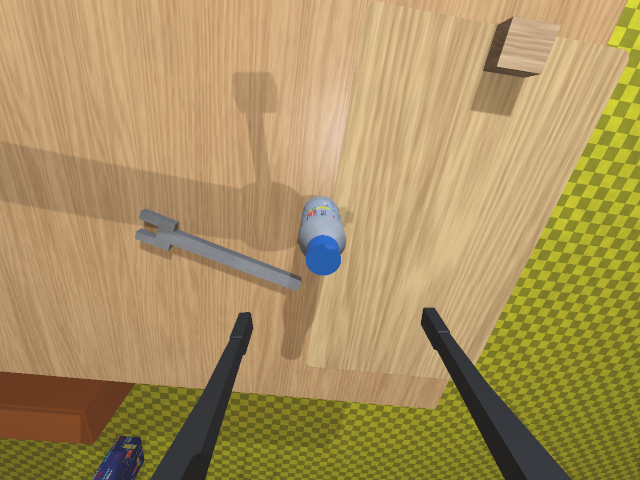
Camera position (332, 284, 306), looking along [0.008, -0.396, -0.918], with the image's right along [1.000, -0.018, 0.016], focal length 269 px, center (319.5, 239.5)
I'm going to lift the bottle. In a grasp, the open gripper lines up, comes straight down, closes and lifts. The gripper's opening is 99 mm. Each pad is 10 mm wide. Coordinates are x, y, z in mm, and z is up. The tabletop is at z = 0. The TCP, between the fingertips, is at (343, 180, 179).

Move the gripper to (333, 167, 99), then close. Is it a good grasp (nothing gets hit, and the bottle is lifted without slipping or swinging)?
No.
